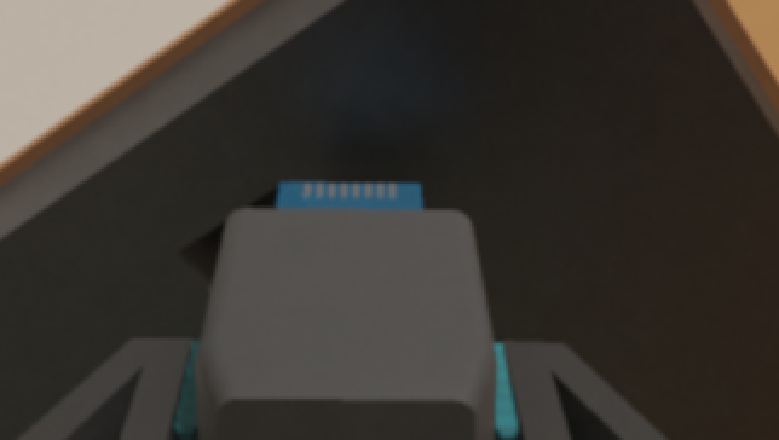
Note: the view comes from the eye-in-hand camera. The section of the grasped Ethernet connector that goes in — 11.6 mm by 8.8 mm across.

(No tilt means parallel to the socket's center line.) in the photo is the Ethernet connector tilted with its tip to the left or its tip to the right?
left
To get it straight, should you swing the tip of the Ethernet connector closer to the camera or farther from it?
closer
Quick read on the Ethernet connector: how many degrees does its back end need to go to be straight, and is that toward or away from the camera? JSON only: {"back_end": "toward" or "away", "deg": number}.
{"back_end": "away", "deg": 3}
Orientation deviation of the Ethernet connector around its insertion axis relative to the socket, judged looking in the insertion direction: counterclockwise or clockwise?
clockwise
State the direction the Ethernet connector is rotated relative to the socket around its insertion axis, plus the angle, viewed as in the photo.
clockwise, 36°
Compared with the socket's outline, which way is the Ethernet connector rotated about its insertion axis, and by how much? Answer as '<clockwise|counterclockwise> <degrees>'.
clockwise 36
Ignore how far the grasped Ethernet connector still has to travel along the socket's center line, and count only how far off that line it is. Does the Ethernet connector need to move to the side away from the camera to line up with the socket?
Yes
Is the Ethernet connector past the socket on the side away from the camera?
No
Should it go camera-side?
No.
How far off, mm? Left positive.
-7.1 mm
